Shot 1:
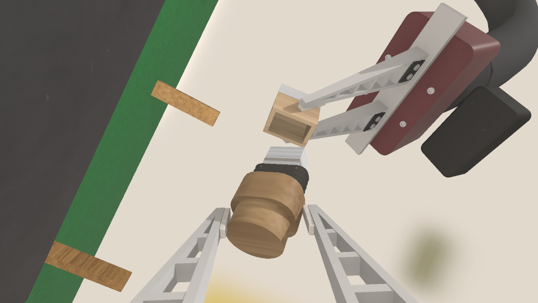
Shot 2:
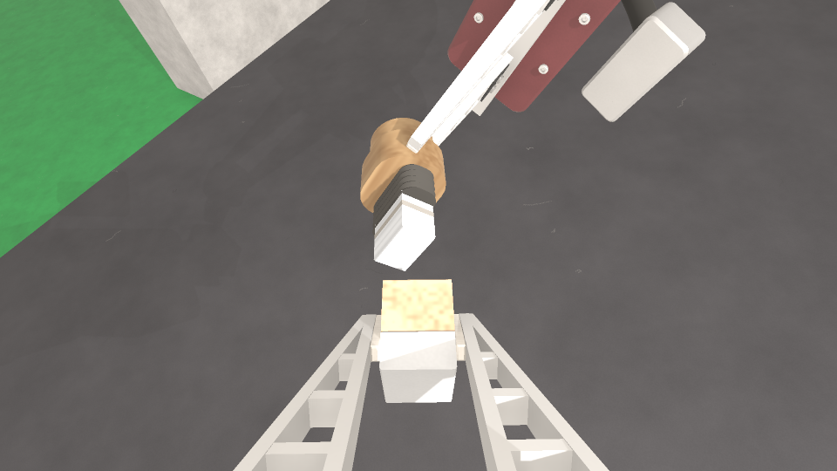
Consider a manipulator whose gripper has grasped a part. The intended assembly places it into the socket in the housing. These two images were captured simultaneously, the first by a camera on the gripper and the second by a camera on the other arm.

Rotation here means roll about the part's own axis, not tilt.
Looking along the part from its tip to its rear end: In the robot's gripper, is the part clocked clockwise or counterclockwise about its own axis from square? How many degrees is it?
clockwise, 13 deg
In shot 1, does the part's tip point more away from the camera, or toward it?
away
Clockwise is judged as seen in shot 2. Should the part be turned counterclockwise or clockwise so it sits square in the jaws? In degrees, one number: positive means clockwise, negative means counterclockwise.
-13
